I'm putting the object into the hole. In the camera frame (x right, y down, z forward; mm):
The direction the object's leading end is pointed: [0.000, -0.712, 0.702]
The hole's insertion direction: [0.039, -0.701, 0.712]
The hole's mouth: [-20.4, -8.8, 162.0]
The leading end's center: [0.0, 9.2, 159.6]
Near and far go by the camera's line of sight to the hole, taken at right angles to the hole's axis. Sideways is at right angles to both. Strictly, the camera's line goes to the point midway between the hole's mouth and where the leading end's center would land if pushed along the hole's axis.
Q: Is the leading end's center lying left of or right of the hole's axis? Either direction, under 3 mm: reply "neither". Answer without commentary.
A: right
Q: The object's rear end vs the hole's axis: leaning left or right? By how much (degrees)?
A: right, 2 deg
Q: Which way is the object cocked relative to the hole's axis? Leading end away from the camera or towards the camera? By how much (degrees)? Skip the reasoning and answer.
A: towards, 1 deg
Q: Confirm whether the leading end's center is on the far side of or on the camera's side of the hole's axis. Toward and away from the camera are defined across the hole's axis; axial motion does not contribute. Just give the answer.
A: far side
